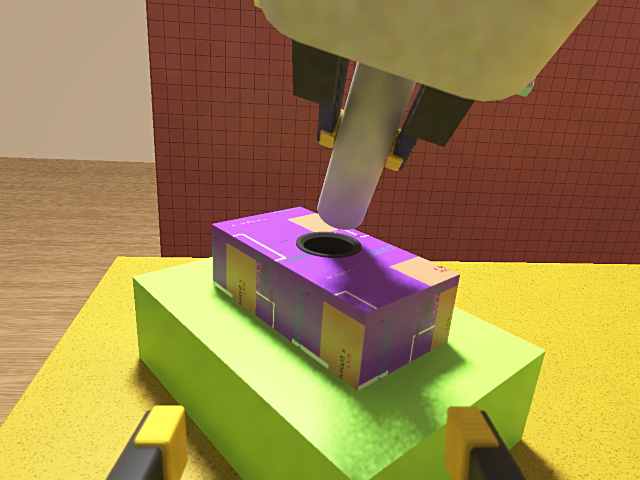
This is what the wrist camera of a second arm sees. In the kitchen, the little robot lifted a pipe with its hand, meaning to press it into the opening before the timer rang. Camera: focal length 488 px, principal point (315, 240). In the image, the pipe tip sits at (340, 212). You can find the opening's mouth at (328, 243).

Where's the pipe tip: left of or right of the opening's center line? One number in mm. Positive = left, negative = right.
-6
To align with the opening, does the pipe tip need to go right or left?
Left
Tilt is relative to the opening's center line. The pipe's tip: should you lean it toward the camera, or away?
toward
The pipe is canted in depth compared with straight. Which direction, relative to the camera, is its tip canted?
Away from the camera
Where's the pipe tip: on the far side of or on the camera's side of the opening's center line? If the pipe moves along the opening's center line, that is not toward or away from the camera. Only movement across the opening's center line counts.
Far side
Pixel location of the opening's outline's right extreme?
(354, 245)
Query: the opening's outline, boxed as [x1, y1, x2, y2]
[303, 234, 354, 253]
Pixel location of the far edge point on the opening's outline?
(329, 234)
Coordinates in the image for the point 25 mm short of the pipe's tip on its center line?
(350, 182)
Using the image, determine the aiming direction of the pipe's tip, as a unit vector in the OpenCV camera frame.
[-0.19, 0.65, 0.74]
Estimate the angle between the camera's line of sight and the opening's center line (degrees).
68.4
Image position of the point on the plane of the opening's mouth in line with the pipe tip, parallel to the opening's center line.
(338, 241)
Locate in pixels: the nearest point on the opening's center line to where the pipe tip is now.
(331, 213)
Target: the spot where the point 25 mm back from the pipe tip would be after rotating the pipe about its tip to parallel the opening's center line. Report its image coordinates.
(343, 172)
